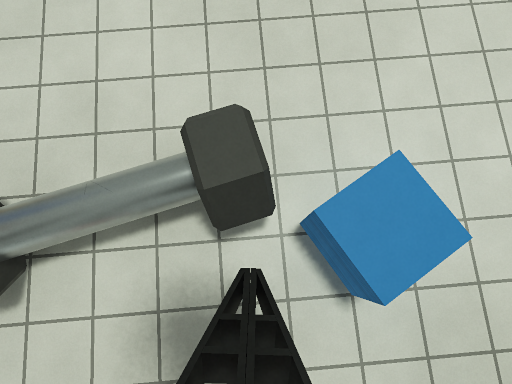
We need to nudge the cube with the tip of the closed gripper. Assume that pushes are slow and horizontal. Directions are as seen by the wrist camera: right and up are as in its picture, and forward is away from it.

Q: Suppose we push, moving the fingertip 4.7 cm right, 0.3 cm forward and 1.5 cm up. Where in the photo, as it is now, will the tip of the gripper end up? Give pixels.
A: (361, 241)

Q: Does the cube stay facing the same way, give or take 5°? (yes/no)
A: yes

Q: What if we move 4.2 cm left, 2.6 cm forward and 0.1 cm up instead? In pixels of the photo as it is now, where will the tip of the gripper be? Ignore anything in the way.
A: (166, 263)

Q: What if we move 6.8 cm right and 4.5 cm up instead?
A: (415, 170)

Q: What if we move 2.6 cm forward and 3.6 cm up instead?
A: (251, 191)
